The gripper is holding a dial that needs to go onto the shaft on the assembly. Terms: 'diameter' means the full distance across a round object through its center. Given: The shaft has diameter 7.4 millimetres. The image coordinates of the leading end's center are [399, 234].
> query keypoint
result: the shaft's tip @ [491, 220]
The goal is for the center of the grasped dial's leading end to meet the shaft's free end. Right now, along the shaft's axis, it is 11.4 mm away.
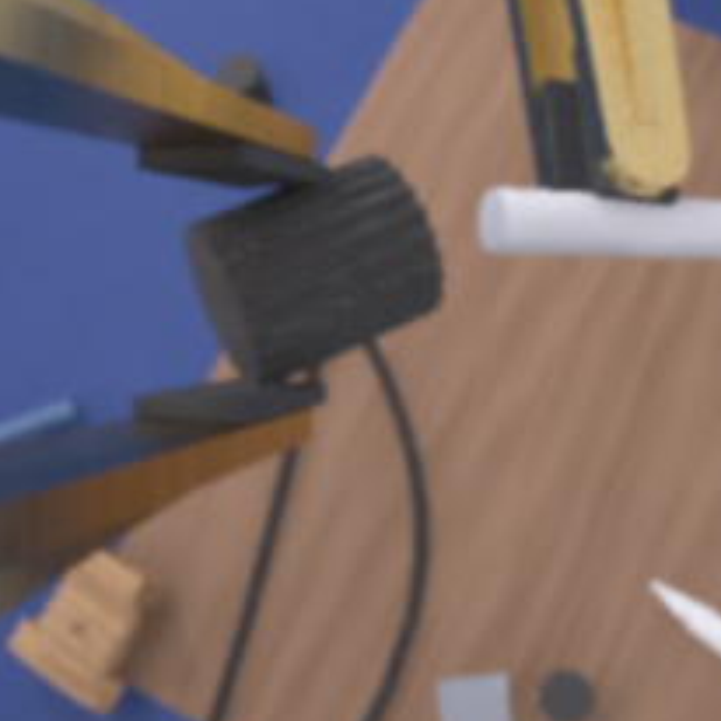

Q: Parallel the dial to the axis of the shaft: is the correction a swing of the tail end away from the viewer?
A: Yes

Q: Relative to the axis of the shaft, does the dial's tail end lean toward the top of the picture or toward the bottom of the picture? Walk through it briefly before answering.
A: Leading end at [399, 234]
20 mm back along its center line: [237, 302]
If it were straight, that would be at [222, 229]
The difference has a component of 72.6 px toward the bottom of the picture
At about 9.5 px/mm, that's 72.6 / 9.5 = 7.6 mm
Its tail end leans asin(7.6 / 20) = 22° that way, so its leading end points toward the top of the picture
So: Down
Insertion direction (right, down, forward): [0.90, 0.02, 0.43]
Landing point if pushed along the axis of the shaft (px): [492, 236]
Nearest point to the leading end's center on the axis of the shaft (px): [399, 217]
